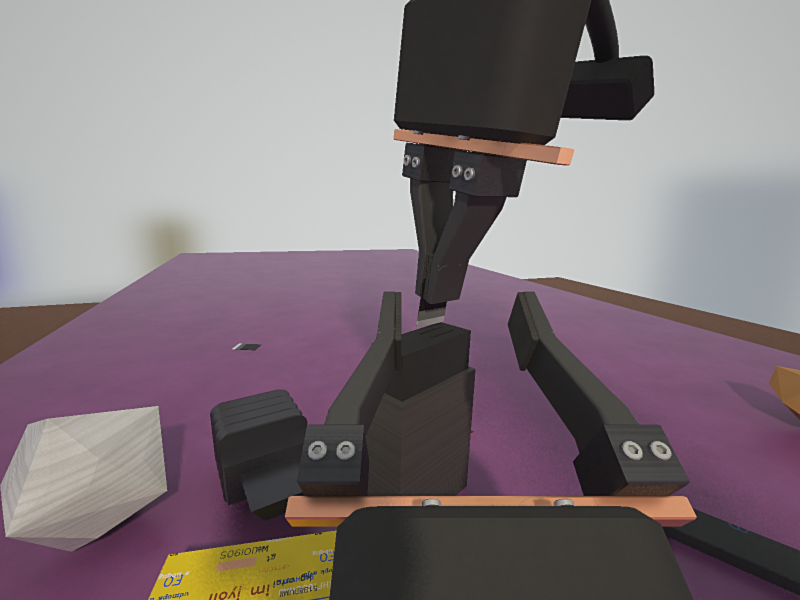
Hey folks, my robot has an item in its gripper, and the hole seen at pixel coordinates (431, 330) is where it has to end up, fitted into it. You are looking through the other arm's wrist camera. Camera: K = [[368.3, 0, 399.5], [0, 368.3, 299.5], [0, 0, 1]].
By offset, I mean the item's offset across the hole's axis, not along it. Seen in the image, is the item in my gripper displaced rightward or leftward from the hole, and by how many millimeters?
Leftward, 0.9 mm

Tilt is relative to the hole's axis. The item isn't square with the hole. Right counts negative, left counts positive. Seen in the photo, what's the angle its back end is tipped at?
-6°

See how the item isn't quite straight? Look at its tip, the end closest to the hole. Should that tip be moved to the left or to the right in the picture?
Right

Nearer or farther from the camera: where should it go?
nearer

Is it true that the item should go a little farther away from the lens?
No

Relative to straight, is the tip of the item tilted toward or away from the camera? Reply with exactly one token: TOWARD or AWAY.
AWAY

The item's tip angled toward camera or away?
away

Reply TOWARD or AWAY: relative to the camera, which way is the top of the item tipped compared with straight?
TOWARD

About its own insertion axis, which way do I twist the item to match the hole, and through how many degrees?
Counterclockwise, through 13 degrees.
